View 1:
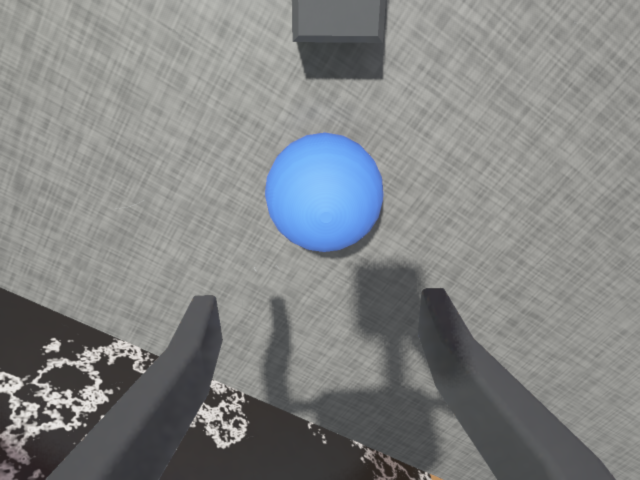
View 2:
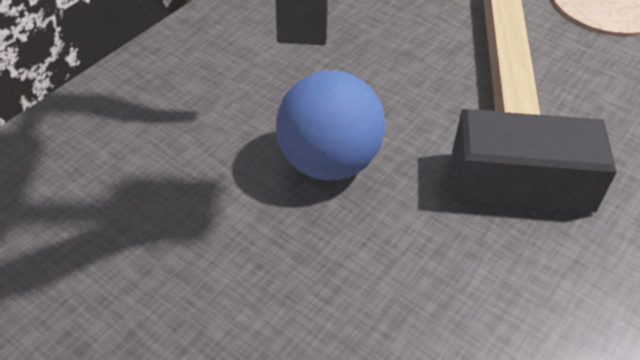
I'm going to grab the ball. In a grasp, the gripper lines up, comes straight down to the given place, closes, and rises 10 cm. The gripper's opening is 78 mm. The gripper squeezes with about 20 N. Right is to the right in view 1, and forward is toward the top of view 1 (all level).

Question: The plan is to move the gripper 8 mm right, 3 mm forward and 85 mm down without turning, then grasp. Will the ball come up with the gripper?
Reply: Yes

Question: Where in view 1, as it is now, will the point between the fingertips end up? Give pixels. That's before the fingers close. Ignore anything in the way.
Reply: [331, 218]

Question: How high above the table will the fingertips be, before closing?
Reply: 41 mm

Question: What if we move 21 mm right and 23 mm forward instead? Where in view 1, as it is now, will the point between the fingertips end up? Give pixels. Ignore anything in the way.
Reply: [377, 265]

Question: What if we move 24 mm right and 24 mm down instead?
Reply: [374, 282]

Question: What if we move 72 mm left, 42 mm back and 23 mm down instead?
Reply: [167, 360]

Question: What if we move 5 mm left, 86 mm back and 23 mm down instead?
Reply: [310, 424]
